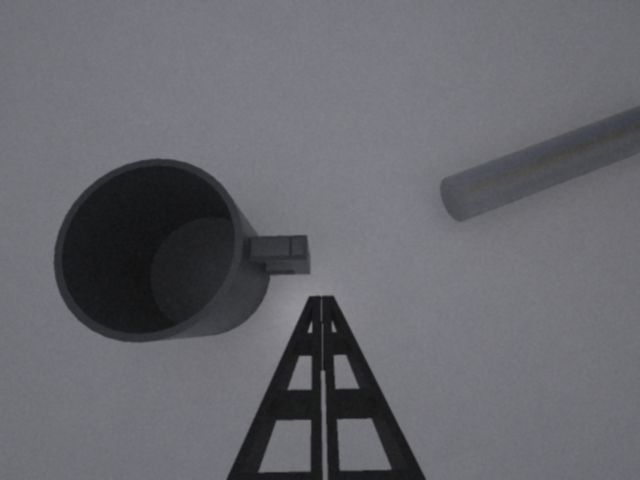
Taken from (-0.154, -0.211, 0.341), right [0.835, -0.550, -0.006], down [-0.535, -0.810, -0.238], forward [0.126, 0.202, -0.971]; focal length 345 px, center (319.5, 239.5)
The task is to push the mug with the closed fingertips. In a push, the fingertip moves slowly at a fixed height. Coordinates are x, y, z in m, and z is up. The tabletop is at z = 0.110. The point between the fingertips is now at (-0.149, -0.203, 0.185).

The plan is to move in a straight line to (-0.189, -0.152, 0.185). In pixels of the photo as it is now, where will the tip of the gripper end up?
(187, 256)

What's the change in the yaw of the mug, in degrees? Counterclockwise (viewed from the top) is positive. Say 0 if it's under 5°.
0

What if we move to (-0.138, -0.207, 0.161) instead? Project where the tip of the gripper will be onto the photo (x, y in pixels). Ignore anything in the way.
(343, 300)

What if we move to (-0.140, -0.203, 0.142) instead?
(334, 297)

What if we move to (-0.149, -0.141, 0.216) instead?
(235, 164)

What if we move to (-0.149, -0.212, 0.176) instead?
(332, 319)
